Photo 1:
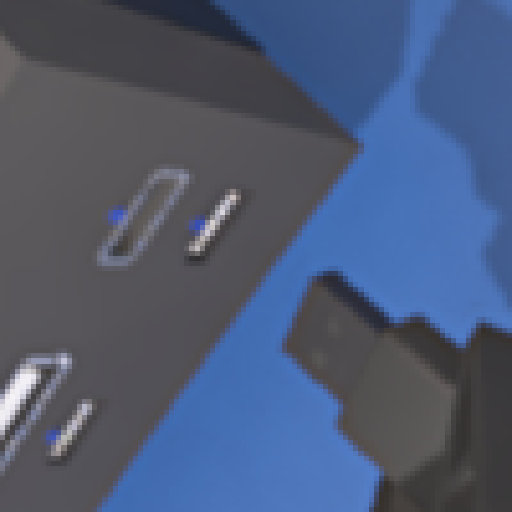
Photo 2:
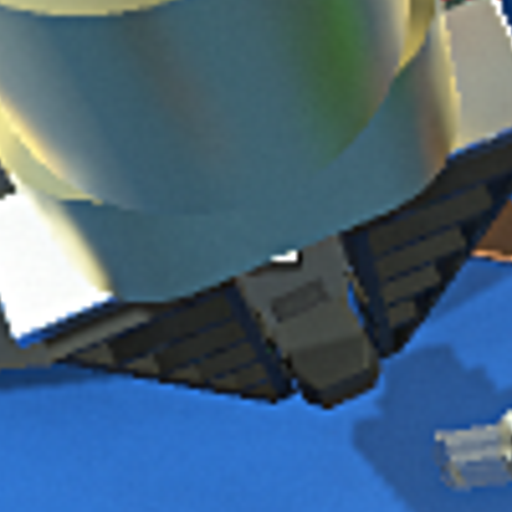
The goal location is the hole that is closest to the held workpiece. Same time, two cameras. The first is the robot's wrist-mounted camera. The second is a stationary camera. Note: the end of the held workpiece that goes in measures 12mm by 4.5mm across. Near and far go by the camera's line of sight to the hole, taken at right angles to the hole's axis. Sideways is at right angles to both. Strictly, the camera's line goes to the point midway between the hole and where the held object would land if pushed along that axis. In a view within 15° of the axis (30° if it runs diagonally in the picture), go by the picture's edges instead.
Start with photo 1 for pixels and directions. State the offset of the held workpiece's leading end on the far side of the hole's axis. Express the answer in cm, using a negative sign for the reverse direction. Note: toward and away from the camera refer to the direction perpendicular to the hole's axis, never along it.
-0.17
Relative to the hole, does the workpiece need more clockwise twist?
Yes.
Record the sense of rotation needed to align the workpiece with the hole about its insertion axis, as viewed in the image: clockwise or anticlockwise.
clockwise
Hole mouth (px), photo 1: (220, 226)
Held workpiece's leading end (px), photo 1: (305, 308)
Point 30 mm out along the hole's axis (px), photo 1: (375, 385)
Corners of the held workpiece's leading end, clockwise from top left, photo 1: (310, 276), (334, 266), (301, 339), (278, 349)
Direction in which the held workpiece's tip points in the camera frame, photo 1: [-0.73, -0.62, 0.28]
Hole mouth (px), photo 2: (275, 264)
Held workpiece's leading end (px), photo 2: (297, 296)
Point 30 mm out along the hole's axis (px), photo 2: (304, 333)
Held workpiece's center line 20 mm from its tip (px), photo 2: (323, 345)
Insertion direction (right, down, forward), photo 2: [-0.15, -0.49, 0.86]
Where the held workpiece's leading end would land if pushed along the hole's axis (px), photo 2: (280, 258)
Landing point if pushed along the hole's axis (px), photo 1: (219, 219)
